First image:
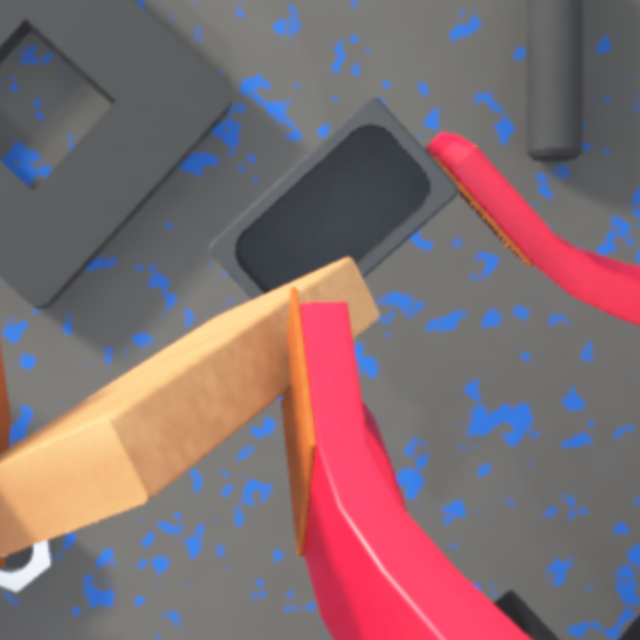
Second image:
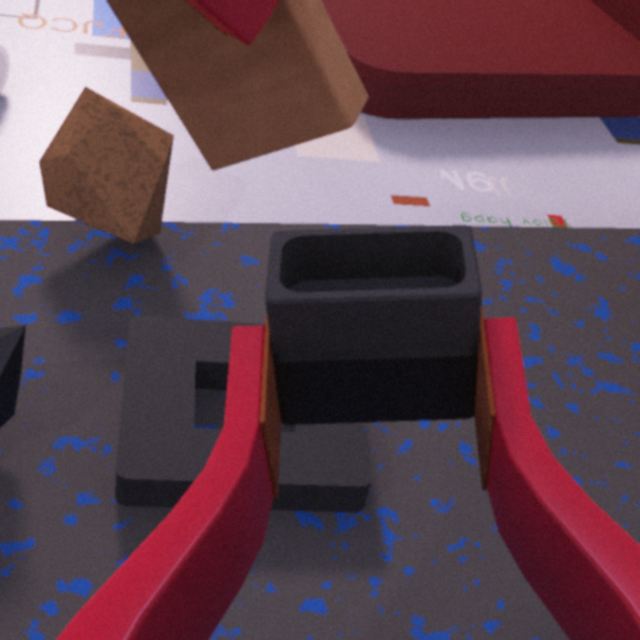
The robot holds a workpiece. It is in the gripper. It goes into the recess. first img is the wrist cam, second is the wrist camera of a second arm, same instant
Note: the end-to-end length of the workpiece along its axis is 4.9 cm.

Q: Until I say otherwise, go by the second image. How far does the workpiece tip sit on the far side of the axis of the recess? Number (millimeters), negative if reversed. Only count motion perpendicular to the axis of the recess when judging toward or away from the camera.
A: -4.7
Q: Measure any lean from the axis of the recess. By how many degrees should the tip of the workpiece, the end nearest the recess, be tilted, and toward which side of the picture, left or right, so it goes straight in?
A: 23.3° to the left
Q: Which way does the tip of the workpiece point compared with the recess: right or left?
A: Right
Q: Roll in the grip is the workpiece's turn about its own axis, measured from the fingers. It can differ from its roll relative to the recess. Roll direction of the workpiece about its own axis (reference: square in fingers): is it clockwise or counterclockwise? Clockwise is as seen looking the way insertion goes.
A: Counterclockwise
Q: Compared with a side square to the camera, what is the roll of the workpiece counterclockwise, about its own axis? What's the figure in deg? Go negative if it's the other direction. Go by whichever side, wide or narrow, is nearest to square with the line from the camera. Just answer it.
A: -31.2
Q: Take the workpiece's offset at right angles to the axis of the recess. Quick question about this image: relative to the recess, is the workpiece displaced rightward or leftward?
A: It's displaced leftward.
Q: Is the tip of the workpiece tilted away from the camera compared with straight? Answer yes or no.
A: no
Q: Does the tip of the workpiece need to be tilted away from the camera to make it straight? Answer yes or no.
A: yes
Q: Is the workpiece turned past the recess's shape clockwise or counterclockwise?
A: clockwise
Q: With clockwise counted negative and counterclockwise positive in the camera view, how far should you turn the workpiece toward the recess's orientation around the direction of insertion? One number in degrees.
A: +15.9°
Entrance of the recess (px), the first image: (331, 220)
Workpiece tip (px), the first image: (293, 318)
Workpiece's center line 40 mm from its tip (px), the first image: (102, 452)
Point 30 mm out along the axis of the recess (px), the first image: (321, 231)
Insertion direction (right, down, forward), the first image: [0.14, -0.15, 0.98]
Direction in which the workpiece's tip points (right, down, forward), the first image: [0.48, -0.33, 0.81]
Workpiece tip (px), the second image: (288, 134)
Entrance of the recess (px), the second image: (372, 260)
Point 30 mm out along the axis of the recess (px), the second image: (365, 44)
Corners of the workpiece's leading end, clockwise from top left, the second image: (231, 139), (370, 94), (352, 128), (209, 172)
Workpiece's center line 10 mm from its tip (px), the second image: (244, 55)
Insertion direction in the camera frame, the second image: [0.02, 0.73, 0.68]
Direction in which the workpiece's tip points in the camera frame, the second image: [0.42, 0.72, 0.56]
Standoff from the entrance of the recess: 21.9 mm
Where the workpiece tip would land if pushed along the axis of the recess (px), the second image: (302, 286)
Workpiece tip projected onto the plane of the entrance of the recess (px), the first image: (304, 300)
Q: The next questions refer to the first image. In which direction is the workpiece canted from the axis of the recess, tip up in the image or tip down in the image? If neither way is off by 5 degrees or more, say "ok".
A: Up
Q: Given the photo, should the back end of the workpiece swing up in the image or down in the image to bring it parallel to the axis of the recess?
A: Up
